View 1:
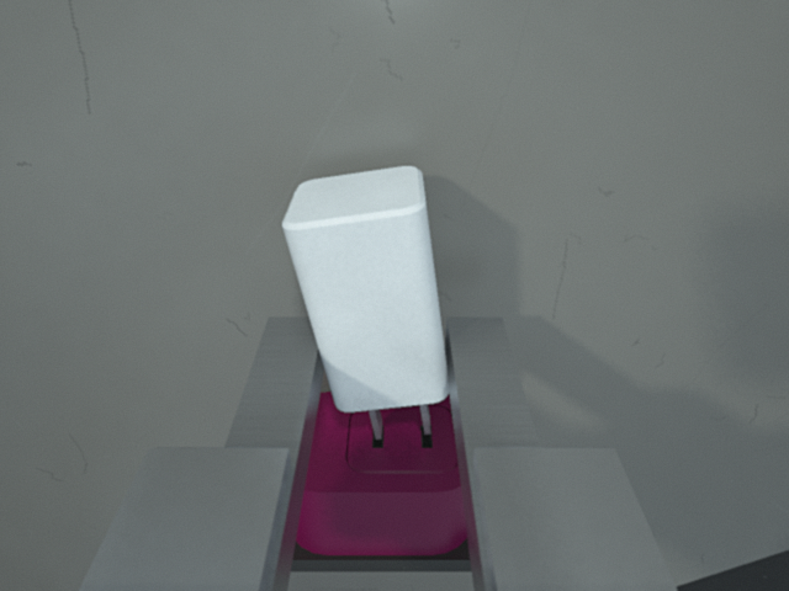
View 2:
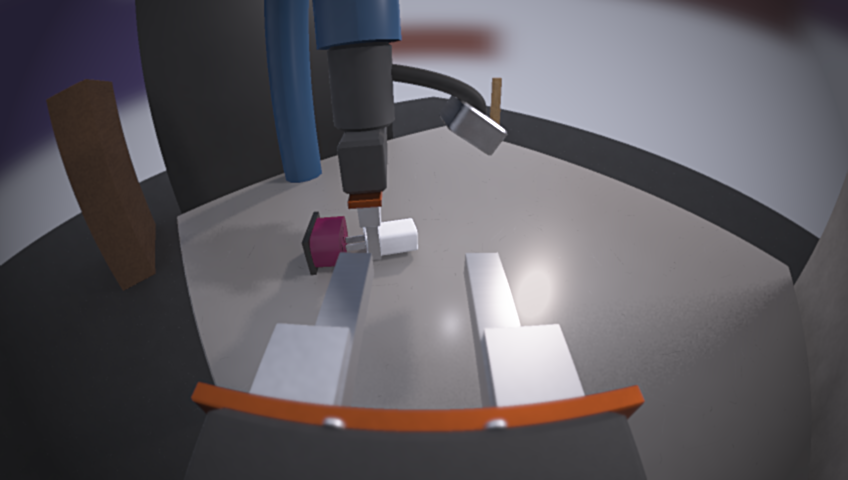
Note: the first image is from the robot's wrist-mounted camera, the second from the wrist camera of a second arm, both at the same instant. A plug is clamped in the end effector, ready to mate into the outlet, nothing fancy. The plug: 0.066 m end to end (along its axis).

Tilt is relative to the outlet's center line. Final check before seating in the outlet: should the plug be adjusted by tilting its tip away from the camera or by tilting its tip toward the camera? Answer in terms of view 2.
It should be adjusted by tilting its tip 7° away from the camera.

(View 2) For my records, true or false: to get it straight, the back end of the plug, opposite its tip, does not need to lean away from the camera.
True

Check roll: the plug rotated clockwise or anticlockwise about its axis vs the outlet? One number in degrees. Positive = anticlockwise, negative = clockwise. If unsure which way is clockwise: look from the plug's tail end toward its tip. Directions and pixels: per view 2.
0
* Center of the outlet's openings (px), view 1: (402, 436)
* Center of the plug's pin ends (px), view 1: (403, 428)
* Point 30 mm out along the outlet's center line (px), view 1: (403, 347)
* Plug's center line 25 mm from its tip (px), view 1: (388, 355)
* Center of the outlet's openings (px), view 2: (343, 243)
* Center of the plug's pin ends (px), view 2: (345, 244)
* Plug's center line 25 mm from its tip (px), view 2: (371, 240)
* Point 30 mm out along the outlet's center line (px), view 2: (374, 241)
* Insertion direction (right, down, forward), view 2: [-1.00, 0.07, -0.07]
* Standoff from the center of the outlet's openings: 2.3 mm
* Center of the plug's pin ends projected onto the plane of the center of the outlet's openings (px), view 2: (343, 244)
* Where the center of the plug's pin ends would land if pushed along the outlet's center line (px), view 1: (403, 434)
